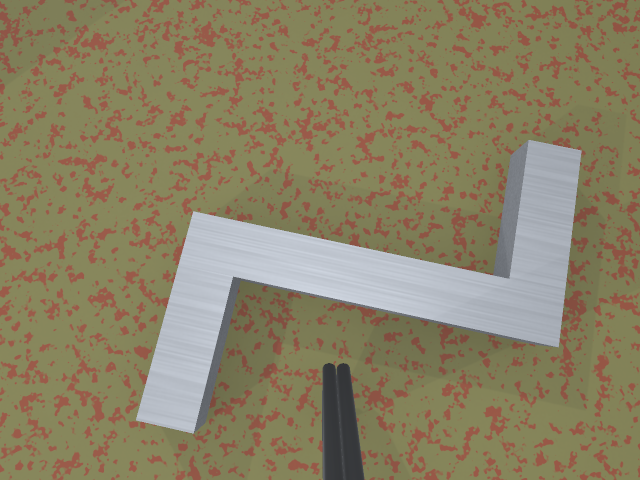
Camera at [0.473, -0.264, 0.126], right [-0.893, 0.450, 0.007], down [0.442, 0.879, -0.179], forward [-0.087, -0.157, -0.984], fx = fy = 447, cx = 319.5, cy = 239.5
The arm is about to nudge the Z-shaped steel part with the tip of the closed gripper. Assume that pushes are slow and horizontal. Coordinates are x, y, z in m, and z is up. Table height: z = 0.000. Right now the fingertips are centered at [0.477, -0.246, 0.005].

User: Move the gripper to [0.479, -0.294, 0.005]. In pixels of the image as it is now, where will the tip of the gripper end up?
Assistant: [248, 231]

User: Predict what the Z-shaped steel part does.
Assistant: It slides, and turns clockwise by about 15° (seen from above).

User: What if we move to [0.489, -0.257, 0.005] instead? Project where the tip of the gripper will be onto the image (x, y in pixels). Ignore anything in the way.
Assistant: [273, 372]
